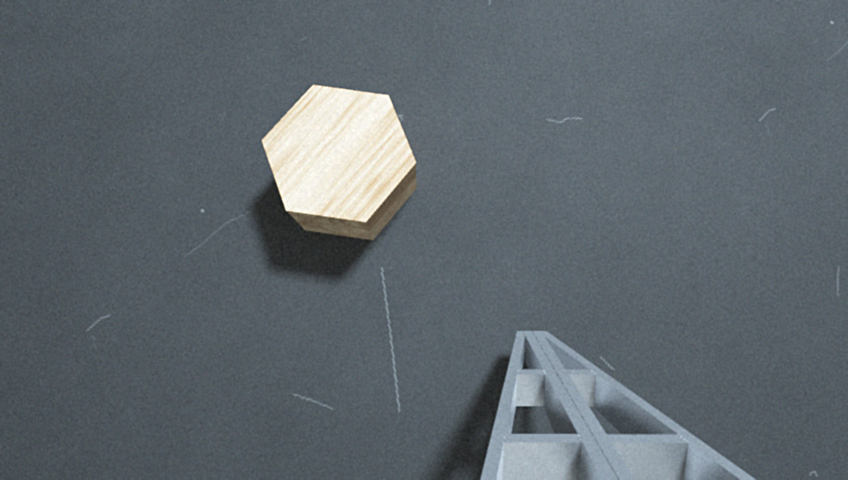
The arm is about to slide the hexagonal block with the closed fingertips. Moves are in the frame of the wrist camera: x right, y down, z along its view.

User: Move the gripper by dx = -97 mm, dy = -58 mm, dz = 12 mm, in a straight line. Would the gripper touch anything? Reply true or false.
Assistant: true
